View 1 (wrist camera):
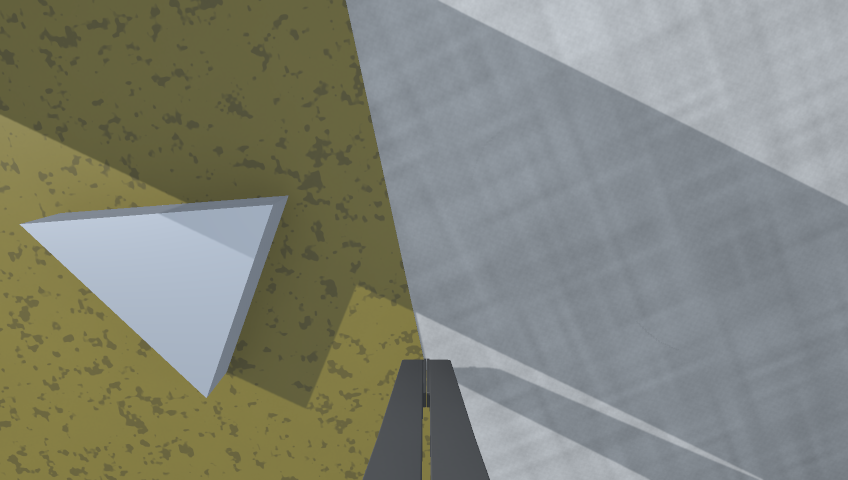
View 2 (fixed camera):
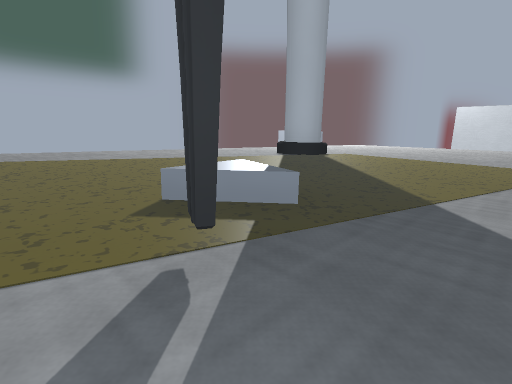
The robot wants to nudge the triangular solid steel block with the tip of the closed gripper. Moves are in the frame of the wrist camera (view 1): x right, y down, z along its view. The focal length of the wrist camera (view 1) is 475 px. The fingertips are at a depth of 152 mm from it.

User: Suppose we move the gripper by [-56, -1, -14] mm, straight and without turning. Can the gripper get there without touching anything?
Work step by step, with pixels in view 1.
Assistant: Path of the gripper's tip: [426, 365] to [232, 374]
Height above the table: 8 mm to 22 mm
Nothing is in the way.
Answer: Yes

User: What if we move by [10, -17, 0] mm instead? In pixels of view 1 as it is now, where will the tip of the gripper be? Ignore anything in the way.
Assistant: [456, 312]

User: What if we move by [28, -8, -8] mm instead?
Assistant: [516, 345]

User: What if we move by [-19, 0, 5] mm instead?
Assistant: [368, 360]
